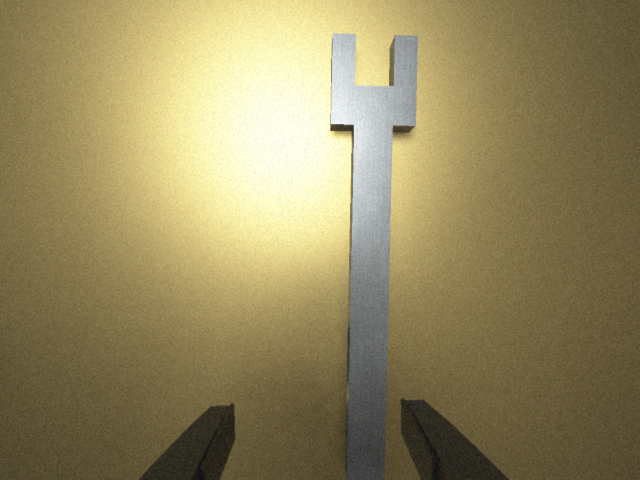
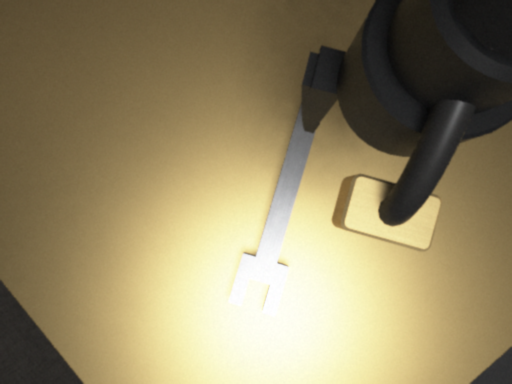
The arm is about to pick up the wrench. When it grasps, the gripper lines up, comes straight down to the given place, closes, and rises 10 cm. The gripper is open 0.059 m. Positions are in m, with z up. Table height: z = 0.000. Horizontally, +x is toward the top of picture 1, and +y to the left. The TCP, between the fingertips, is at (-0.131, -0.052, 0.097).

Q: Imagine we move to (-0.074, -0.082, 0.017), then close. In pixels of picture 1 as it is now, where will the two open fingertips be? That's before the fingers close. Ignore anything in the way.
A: (318, 248) and (417, 246)

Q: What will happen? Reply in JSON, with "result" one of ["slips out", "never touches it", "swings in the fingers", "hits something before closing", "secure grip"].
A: {"result": "never touches it"}
